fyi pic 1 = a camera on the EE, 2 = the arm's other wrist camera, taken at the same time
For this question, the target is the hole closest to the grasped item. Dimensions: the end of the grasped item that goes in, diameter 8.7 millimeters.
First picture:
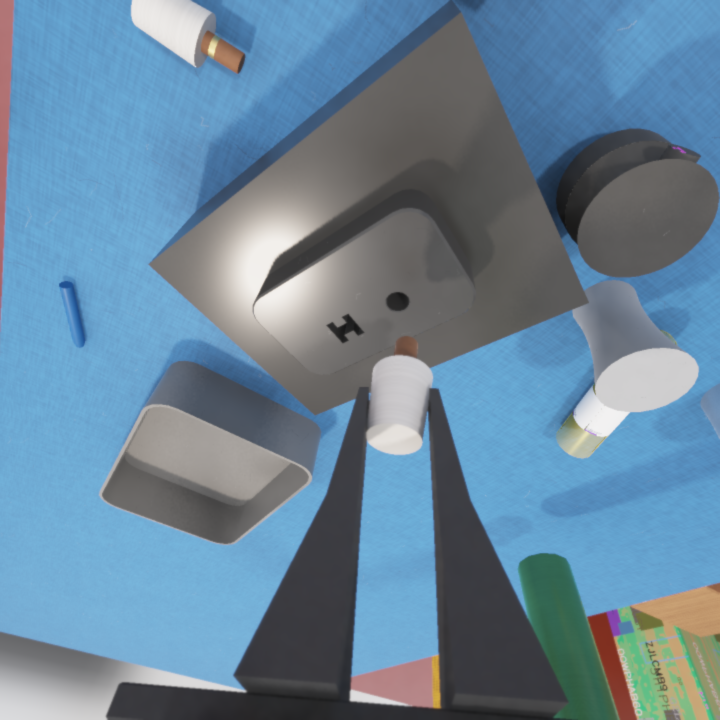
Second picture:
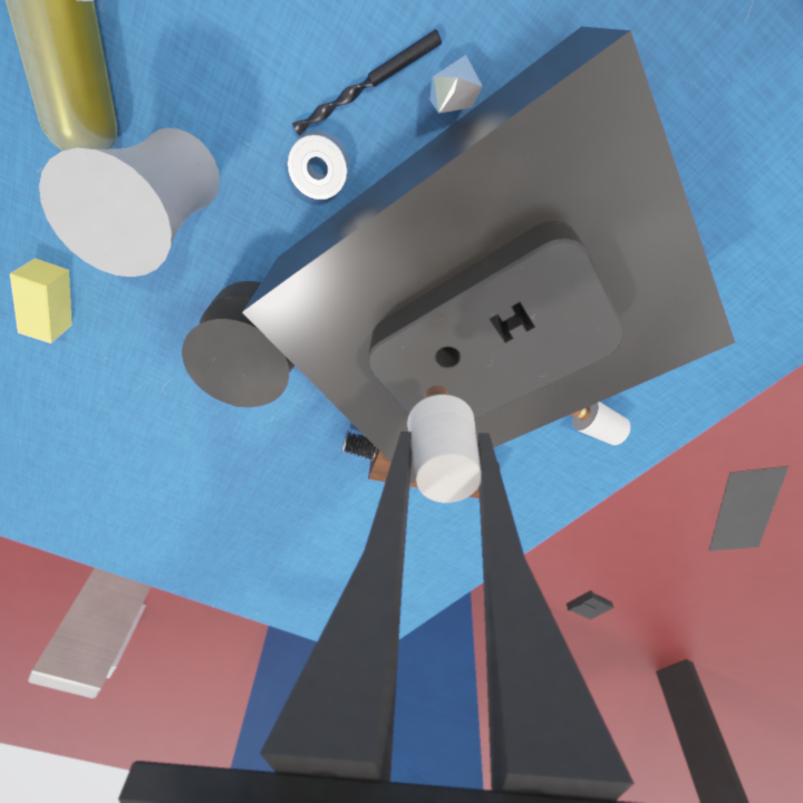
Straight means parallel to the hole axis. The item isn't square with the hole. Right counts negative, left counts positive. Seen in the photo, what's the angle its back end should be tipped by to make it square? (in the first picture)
-4°

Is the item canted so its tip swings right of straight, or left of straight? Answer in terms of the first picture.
Right

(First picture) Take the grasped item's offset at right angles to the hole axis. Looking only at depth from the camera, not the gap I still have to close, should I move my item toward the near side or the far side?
Toward the near side.

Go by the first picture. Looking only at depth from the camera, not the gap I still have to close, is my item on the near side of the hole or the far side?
It's on the far side.

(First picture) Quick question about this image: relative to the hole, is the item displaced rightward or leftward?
It's displaced rightward.

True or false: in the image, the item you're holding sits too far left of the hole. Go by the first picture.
False

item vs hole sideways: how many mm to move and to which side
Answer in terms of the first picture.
5 mm, left

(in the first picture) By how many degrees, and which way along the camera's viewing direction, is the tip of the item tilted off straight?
5° toward the camera

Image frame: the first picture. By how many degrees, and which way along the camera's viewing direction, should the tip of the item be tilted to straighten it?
5° away from the camera

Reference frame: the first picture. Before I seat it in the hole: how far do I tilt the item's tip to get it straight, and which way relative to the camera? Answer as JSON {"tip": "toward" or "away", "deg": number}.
{"tip": "away", "deg": 5}
